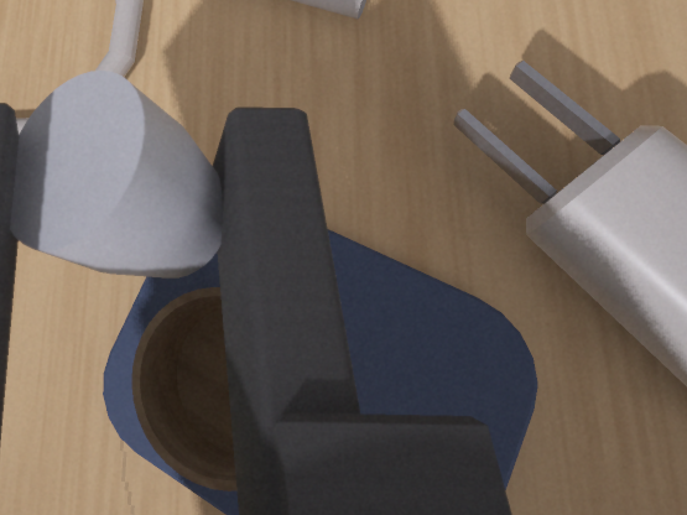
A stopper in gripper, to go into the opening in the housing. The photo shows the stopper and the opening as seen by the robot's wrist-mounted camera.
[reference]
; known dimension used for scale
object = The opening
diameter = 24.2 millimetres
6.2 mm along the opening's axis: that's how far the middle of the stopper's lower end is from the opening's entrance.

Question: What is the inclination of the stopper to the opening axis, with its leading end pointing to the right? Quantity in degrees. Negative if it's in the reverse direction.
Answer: 22.9
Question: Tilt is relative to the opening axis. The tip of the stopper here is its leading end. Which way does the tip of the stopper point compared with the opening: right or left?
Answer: Right
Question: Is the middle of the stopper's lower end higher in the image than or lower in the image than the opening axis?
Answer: higher
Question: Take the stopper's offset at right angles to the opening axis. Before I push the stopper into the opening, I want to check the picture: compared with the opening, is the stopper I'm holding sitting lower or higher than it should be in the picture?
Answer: higher
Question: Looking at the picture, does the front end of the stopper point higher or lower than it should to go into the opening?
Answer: lower
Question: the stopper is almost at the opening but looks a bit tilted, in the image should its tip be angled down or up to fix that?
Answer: its tip should be angled up.
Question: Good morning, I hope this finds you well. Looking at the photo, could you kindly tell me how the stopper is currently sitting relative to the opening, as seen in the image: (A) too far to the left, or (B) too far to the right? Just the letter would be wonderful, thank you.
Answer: A
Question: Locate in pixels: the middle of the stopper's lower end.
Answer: [180, 219]
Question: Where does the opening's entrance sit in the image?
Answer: [220, 384]
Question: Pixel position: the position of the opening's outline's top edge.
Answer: [215, 296]
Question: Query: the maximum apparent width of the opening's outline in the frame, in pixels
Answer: 186 px
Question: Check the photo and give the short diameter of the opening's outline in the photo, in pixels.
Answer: 164 px
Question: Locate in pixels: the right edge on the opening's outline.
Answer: [306, 385]
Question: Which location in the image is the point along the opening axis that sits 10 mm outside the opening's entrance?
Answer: [207, 387]
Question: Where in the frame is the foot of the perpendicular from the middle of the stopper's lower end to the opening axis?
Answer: [212, 385]
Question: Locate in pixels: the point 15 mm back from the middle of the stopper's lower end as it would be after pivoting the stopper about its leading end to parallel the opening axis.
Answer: [155, 200]
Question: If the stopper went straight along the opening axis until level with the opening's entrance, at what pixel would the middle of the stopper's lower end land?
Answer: [188, 225]
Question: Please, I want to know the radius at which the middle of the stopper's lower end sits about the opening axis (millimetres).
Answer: 23.1 mm
